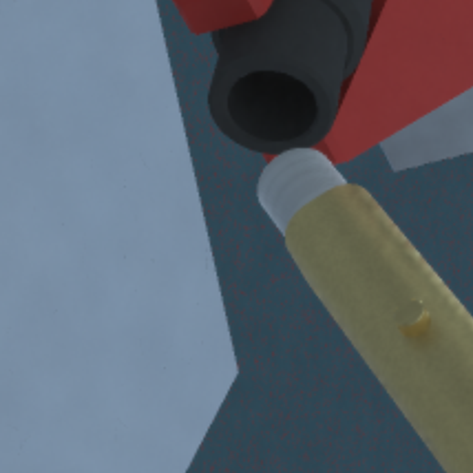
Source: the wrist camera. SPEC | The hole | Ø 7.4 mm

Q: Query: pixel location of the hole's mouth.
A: (271,108)

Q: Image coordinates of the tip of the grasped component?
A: (293,180)

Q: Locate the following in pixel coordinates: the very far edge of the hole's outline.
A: (265,141)

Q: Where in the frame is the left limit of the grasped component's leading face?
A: (256,183)

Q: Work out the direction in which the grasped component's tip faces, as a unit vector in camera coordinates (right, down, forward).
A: [-0.53, -0.49, 0.70]

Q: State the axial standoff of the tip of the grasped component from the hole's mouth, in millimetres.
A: 5.6 mm

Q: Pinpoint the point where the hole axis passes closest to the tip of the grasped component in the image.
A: (262,151)

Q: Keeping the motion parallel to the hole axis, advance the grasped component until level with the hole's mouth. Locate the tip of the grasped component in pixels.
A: (301,137)

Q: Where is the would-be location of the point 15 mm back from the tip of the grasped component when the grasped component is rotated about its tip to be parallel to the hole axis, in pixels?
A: (268,311)

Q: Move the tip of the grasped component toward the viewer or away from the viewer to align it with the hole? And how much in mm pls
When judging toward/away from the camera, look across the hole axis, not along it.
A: Toward, 2.4 mm

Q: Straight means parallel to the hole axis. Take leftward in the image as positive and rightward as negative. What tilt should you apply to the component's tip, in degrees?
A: -28.7°

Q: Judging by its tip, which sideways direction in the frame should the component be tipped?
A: Right

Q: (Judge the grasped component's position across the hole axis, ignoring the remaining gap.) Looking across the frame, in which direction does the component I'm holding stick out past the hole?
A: To the right.

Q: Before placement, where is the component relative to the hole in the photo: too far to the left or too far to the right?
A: It's too far to the right.

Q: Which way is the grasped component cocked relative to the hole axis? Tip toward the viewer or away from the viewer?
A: Away

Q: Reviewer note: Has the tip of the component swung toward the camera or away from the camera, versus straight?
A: The tip has swung 11.6° away from the camera.
